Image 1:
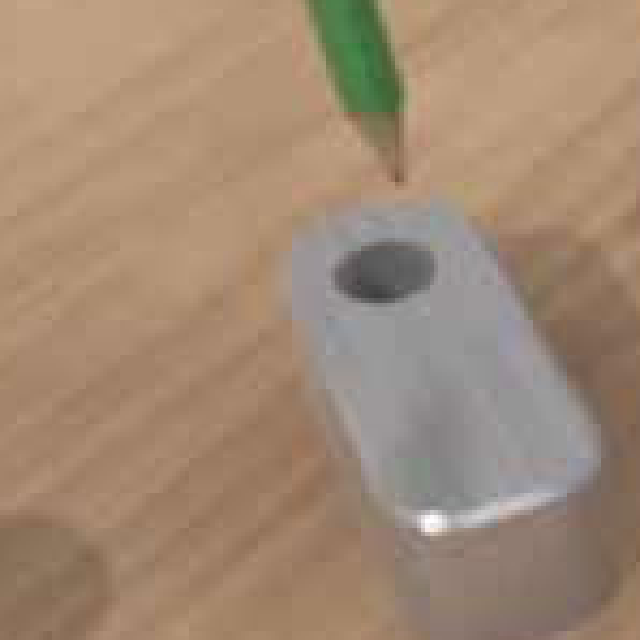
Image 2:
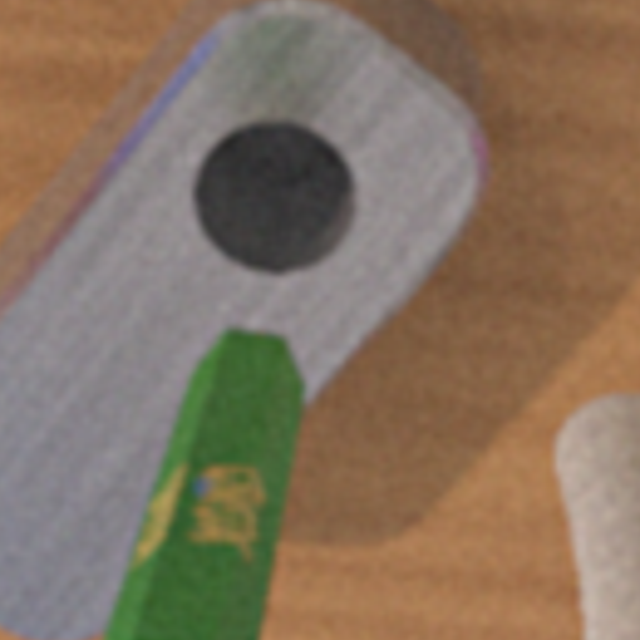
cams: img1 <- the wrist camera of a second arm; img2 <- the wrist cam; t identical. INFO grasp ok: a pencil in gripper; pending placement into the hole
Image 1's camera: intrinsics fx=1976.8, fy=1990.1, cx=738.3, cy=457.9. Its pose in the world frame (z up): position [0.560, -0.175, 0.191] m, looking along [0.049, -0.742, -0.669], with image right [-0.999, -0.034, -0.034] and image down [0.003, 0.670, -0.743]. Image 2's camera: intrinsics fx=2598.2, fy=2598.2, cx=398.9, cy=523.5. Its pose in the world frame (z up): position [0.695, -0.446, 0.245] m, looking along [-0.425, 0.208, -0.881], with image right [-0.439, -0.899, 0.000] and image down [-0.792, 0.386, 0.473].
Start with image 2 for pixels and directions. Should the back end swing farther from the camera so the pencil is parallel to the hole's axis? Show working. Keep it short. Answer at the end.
Leading end at (260, 336)
50 mm back along its center line: (209, 536)
If it were straight, that would be at (226, 635)
The difference has a component of 92.8 px closer to the camera
At about 12.78 px/mm, that's 92.8 / 12.78 = 7.3 mm
Its back end leans asin(7.3 / 50) = 8° that way, so its leading end points farther from the camera
Final answer: Yes
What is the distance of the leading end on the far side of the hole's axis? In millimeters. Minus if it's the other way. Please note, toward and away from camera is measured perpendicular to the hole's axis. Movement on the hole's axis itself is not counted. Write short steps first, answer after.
Image 2: leading end at (260, 336), hole at (275, 198)
Image 1: leading end at (400, 185), hole at (385, 271)
Let g be the gap along the axis, d the offset away from image 2's camera, and s the offset to the right in image 2
s ≈ 0.1 mm
In image 2 it looks 11.8 mm out along the axis: 0.36 g + 0.93 d = 11.8
In image 1 it looks 10.9 mm out along the axis: 0.81 g - 0.44 d + 0.38 s = 10.9
Solving: g = 16.8 mm, d = 6.2 mm
Final answer: 6.2
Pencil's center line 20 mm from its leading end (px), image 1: (357, 52)
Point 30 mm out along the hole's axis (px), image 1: (350, 86)
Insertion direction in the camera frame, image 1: [0.03, 0.74, 0.67]
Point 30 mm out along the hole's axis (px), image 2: (259, 335)
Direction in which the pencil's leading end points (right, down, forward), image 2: [0.02, -0.34, 0.94]
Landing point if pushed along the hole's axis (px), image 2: (269, 261)
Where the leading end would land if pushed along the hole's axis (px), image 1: (418, 285)
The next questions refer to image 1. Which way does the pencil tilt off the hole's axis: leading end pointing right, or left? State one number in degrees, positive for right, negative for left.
7
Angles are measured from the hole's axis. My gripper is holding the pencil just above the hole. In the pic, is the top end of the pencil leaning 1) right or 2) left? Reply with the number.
2
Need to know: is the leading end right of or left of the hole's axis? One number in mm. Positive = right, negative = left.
4.1
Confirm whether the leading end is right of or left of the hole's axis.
Right
